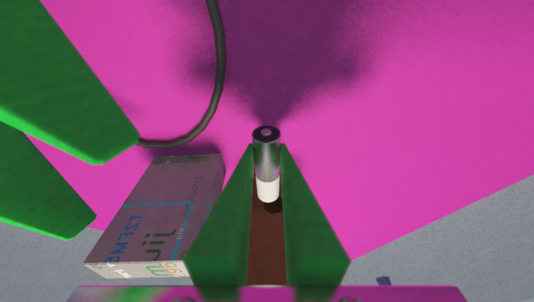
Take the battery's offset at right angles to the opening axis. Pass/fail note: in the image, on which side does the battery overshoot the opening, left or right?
Left

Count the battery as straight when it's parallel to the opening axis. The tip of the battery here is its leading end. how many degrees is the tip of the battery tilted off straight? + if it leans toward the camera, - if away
-3.6°
